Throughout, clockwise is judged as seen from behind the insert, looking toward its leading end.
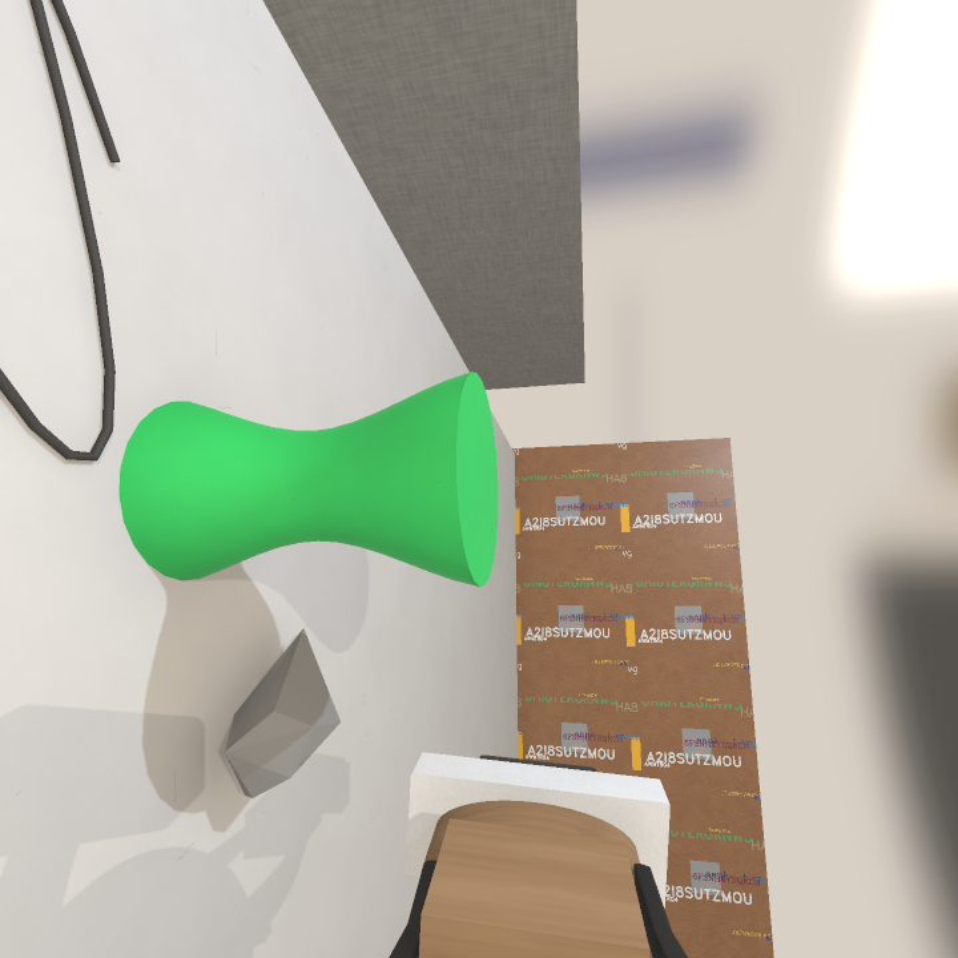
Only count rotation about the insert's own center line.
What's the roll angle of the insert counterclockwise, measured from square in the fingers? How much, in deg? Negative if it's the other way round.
-5.0

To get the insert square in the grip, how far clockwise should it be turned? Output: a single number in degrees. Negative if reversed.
-5.0
